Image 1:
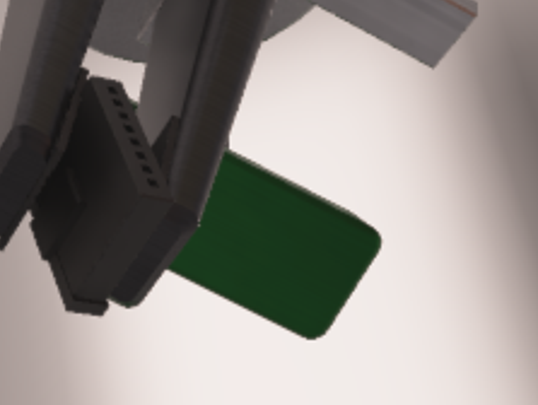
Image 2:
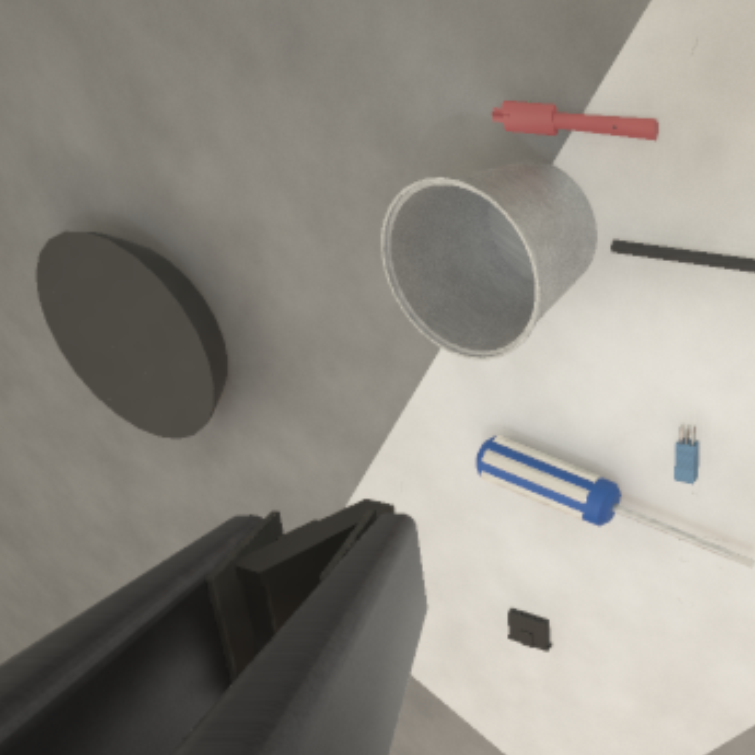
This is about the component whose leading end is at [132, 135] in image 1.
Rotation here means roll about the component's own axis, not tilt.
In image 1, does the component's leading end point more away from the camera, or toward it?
toward
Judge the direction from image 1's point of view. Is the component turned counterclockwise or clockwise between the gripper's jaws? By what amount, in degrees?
counterclockwise, 27°
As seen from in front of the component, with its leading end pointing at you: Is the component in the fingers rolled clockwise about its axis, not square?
no
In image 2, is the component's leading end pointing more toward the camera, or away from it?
away
